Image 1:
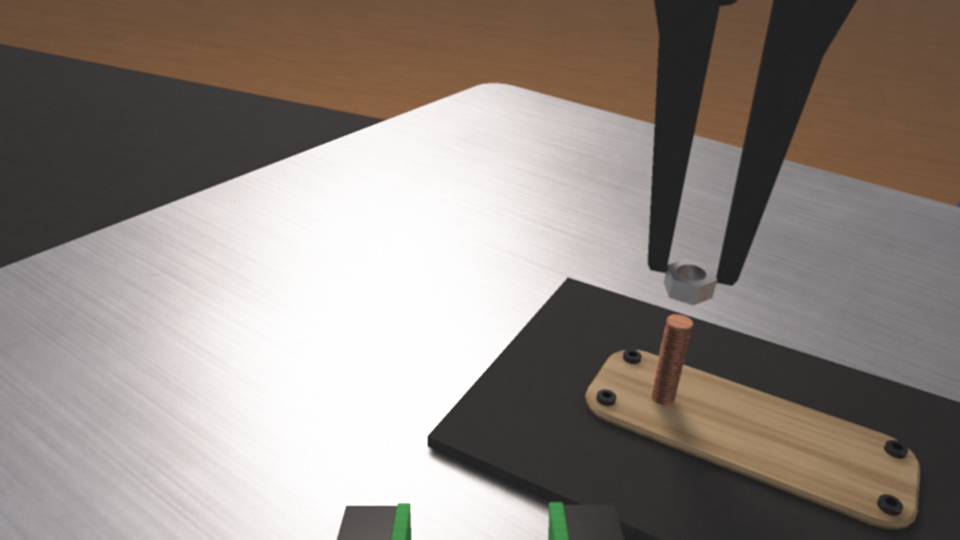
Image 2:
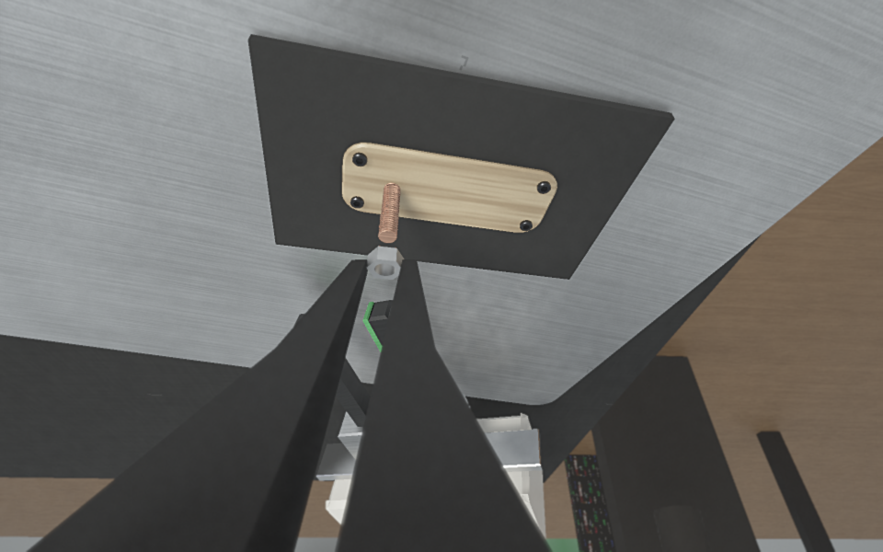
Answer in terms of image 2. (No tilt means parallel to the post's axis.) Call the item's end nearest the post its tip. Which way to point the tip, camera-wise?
Away from the camera.
